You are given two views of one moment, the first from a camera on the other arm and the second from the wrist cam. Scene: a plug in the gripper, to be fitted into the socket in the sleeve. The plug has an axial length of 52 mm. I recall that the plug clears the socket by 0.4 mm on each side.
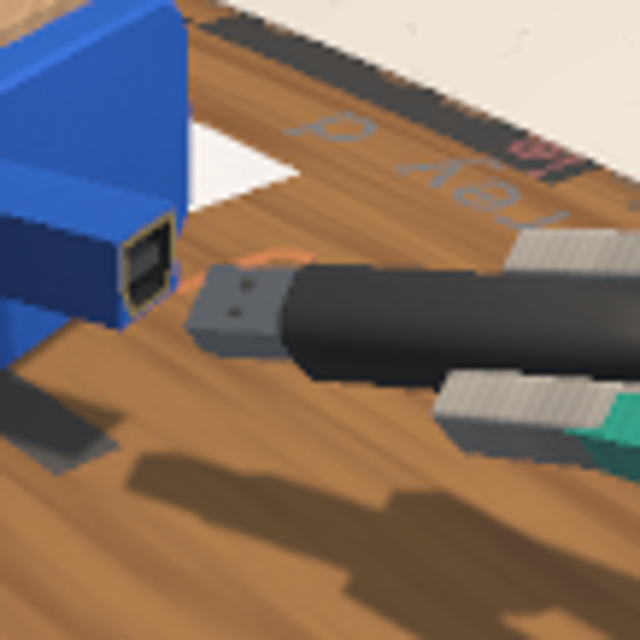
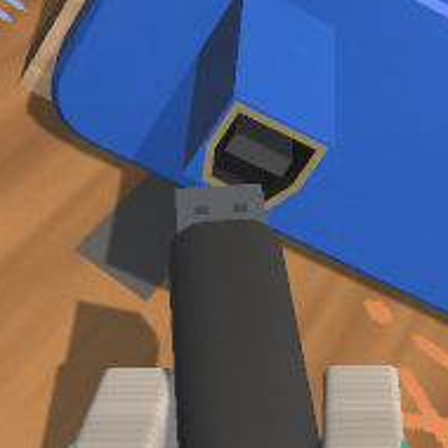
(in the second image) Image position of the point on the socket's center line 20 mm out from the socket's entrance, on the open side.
[249, 283]
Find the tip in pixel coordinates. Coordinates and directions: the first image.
[211, 315]
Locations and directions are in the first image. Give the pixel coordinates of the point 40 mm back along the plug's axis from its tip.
[561, 341]
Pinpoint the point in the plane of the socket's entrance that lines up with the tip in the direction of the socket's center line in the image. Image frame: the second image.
[224, 165]
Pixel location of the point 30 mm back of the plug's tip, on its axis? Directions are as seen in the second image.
[238, 377]
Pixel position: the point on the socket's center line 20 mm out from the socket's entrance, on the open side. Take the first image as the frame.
[311, 312]
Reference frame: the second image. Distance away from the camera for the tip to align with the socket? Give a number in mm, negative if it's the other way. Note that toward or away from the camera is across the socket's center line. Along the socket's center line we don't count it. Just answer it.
-0.9
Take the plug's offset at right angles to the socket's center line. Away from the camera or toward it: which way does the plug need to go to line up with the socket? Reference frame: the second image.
toward
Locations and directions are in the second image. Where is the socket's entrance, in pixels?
[258, 160]
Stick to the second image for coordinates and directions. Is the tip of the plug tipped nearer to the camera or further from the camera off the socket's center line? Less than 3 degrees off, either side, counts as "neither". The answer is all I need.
further
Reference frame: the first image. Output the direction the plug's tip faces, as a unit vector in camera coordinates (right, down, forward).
[-0.81, -0.18, 0.55]
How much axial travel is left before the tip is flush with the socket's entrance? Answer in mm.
9.4 mm
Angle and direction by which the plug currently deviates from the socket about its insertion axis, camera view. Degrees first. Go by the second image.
31.3° counterclockwise
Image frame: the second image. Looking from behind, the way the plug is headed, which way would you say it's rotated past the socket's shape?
Counterclockwise.
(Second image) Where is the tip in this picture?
[219, 220]
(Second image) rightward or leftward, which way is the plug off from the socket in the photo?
leftward
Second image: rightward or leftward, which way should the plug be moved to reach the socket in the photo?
rightward
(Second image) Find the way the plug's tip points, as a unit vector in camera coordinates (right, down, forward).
[-0.15, -0.37, 0.92]
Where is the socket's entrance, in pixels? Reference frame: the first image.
[148, 266]
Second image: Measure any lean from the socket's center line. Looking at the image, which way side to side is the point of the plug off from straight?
Left
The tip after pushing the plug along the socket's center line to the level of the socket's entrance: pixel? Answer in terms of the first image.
[136, 294]
